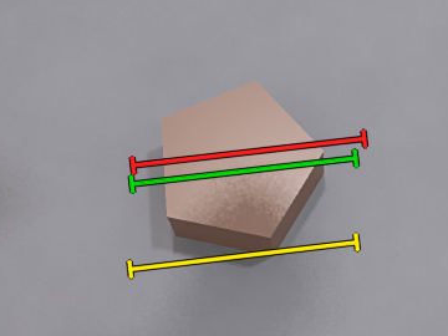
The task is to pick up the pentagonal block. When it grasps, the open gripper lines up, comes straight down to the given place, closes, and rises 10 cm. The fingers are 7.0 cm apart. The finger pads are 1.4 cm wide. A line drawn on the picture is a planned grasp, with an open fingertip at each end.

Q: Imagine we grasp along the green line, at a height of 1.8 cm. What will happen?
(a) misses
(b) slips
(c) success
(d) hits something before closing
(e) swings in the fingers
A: c
